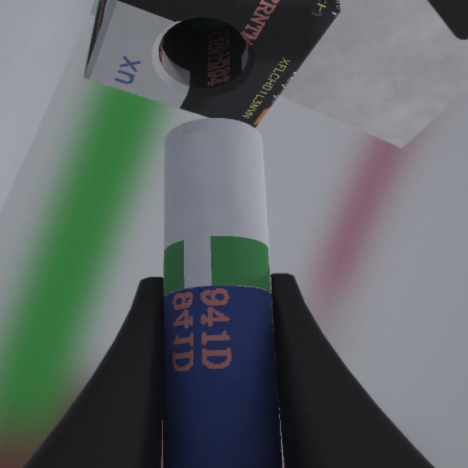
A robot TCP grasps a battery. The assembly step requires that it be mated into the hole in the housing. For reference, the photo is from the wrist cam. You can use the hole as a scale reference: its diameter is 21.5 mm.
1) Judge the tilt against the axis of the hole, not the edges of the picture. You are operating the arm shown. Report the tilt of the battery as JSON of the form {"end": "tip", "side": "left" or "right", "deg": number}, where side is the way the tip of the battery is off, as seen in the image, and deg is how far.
{"end": "tip", "side": "left", "deg": 2}
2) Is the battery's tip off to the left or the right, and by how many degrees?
The left, 2°
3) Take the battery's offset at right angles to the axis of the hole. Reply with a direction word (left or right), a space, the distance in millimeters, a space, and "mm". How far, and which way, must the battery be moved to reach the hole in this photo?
left 2.6 mm
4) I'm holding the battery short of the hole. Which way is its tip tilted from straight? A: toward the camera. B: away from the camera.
A
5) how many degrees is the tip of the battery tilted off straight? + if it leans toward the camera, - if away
+14°
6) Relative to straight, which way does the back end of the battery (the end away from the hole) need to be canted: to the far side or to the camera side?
Camera side
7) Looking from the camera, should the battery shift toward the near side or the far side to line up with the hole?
Near side
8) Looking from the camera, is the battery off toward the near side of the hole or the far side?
Far side
